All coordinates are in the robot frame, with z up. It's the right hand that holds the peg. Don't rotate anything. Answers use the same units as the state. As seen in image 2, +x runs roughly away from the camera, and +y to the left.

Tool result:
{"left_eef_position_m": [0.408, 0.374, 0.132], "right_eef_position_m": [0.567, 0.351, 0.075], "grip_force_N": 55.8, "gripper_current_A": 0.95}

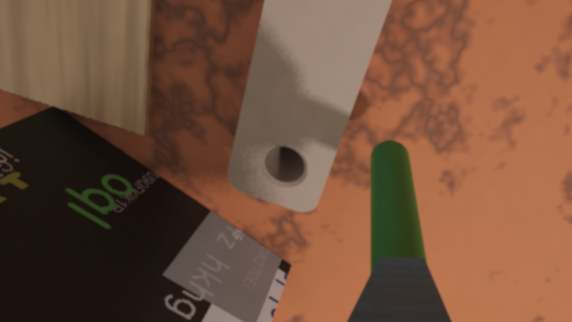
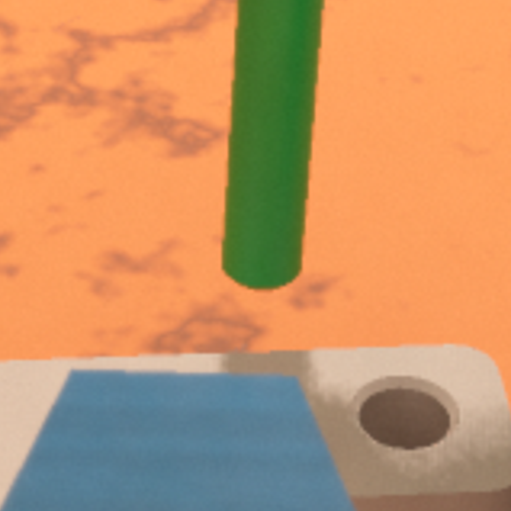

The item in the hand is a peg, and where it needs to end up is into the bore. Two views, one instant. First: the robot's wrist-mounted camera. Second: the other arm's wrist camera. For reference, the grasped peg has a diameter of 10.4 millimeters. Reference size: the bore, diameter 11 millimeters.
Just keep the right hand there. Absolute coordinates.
[0.567, 0.351, 0.075]
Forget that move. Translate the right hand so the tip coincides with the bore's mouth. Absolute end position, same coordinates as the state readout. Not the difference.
[0.542, 0.336, 0.073]
